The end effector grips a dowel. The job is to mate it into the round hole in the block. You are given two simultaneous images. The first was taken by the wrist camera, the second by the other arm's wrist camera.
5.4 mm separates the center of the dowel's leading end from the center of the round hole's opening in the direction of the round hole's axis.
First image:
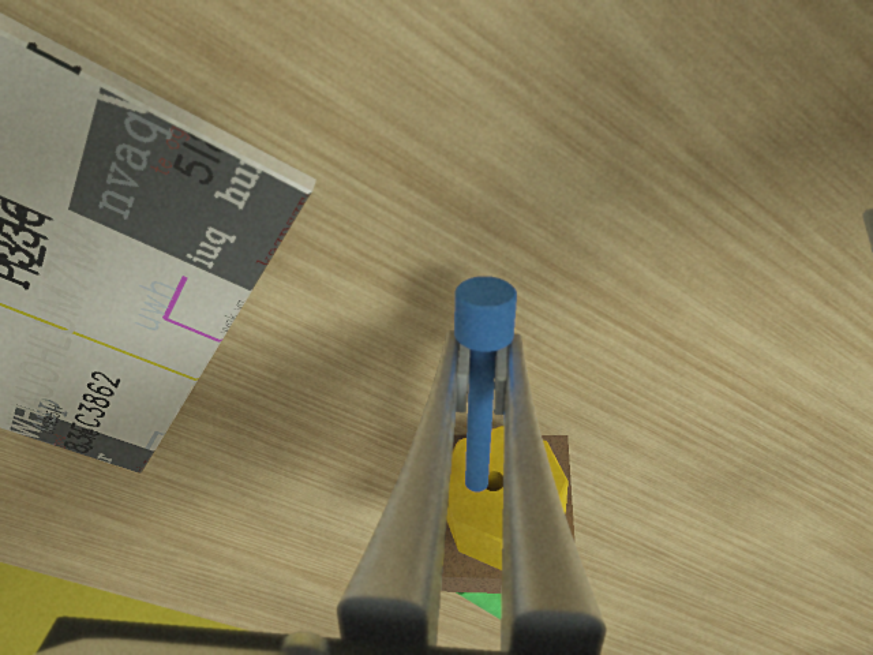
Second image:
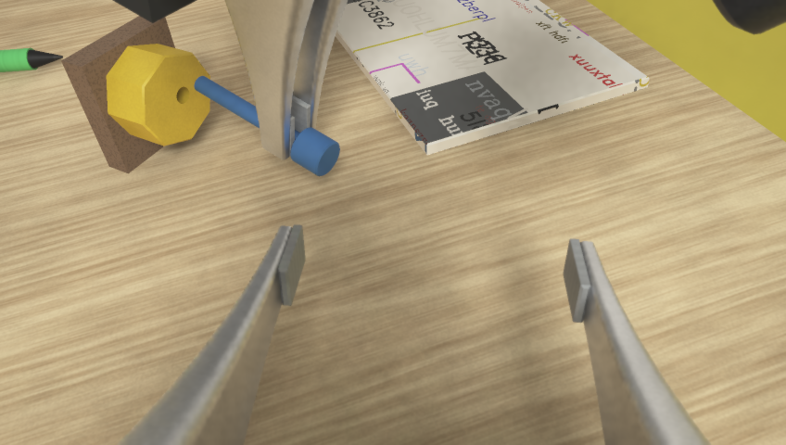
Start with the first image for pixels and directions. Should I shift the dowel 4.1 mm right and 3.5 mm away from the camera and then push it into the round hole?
No. Swing the dowel's tail end 6° left and 12° toward the camera, pivoting on its tip. Then make that move, and push it straight in.
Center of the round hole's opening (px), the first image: [493, 481]
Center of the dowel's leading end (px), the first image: [476, 484]
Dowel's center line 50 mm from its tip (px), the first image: [485, 308]
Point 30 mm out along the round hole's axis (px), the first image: [487, 409]
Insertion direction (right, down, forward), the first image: [0.10, 0.68, 0.73]
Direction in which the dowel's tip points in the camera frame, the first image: [0.00, 0.82, 0.57]
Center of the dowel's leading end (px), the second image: [199, 82]
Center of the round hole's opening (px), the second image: [183, 95]
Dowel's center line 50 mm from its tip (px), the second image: [318, 153]
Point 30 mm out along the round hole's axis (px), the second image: [253, 116]
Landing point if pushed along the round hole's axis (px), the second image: [187, 79]
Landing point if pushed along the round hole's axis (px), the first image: [477, 495]
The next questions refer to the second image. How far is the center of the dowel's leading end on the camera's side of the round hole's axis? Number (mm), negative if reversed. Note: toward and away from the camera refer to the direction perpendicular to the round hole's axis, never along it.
-0.2
